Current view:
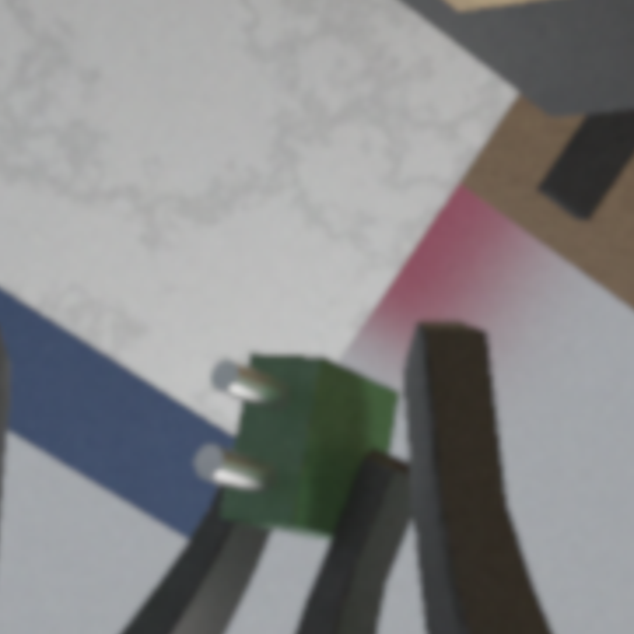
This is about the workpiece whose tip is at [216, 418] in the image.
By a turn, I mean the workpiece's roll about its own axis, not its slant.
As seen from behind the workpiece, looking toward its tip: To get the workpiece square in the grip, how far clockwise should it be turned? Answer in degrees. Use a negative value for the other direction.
-14
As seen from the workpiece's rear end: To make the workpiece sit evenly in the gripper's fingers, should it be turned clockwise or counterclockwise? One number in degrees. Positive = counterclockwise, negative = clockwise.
14
